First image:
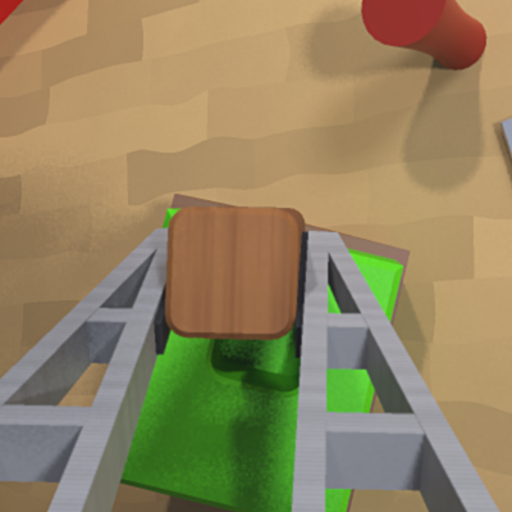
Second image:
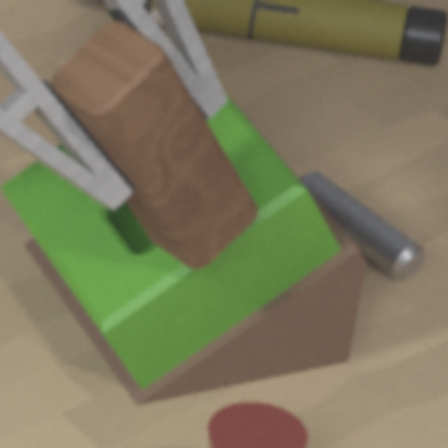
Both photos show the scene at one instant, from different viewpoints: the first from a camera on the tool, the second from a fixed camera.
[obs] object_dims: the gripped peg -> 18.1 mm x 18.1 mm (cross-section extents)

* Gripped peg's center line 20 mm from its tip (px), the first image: (249, 260)
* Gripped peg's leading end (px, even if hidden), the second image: (205, 226)
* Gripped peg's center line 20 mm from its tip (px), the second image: (165, 162)
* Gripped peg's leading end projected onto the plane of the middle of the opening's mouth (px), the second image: (209, 233)
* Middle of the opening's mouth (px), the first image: (264, 338)
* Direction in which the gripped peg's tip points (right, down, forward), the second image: [0.48, 0.52, 0.71]
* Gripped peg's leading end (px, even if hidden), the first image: (258, 254)
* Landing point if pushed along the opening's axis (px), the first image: (259, 253)
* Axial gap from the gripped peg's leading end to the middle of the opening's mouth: 2.1 mm
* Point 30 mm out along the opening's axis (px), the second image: (94, 108)
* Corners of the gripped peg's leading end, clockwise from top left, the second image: (152, 238), (210, 181), (260, 214), (200, 272)
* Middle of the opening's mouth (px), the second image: (156, 204)
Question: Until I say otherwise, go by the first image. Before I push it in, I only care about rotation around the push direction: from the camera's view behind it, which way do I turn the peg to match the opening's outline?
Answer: Clockwise
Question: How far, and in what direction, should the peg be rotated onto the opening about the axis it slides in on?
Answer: 12 degrees clockwise
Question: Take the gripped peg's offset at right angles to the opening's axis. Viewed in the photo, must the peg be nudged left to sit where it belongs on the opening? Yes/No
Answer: No
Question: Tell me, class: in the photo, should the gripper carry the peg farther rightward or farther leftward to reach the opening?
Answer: It should carry it farther rightward.
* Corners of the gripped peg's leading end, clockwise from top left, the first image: (217, 211), (300, 213), (298, 297), (215, 295)
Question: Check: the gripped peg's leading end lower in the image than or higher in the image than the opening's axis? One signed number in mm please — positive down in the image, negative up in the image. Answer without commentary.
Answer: -16.4
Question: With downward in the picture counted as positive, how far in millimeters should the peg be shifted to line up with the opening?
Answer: +16.4 mm
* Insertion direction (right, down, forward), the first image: [0.00, 0.06, 1.00]
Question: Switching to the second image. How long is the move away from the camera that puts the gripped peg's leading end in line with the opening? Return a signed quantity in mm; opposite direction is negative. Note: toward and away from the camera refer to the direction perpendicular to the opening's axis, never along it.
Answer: 15.3
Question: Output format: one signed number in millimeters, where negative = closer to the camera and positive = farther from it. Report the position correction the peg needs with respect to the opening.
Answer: 15.3
